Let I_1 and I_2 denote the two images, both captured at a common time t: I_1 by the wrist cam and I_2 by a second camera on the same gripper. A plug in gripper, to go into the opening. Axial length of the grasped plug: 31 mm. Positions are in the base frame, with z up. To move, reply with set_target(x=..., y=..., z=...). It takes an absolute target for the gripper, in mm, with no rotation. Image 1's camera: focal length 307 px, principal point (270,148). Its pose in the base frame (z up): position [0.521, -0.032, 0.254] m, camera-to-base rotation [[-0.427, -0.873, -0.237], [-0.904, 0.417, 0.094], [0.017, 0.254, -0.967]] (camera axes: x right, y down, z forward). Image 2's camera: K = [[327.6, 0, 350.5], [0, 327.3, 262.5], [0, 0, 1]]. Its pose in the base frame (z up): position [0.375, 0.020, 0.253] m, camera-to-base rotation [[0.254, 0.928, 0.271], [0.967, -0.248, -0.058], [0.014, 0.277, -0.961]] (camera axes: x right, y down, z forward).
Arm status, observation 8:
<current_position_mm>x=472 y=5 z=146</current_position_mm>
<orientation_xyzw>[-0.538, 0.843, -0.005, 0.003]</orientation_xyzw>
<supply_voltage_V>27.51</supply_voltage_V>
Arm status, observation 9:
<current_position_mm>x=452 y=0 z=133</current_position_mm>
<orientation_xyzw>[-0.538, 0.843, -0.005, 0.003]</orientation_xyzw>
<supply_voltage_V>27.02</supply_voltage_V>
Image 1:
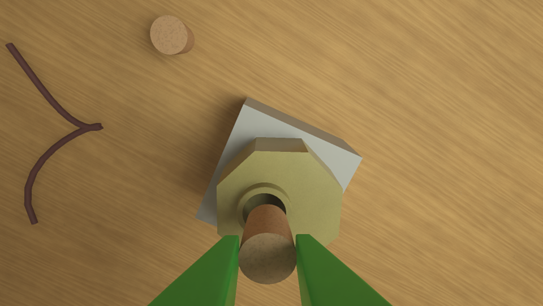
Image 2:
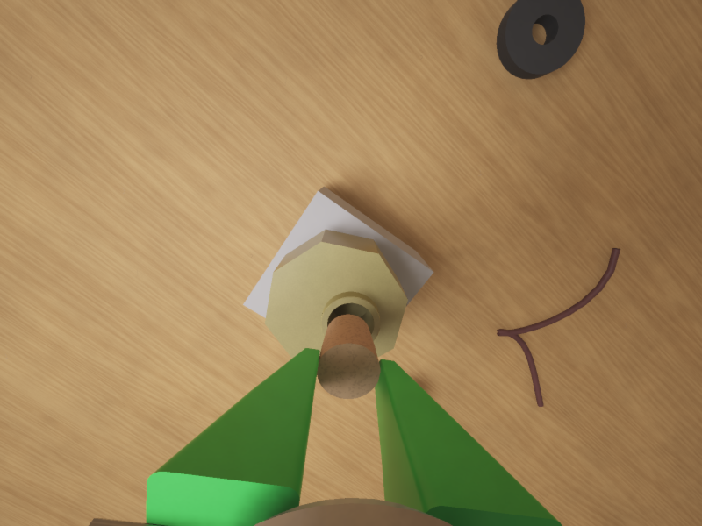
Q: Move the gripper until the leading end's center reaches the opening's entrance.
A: set_target(x=453, y=1, z=122)
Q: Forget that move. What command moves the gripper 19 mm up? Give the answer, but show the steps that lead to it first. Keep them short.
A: Now at x=452 y=0 z=133
Move by x=0 y=0 z=19
x: 452 + 0 = 452
y: 0 + 0 = 0
z: 133 + 19 = 152
Answer: set_target(x=452, y=0, z=152)
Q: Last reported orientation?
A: [-0.538, 0.843, -0.005, 0.003]
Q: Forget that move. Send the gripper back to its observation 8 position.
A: set_target(x=472, y=5, z=146)
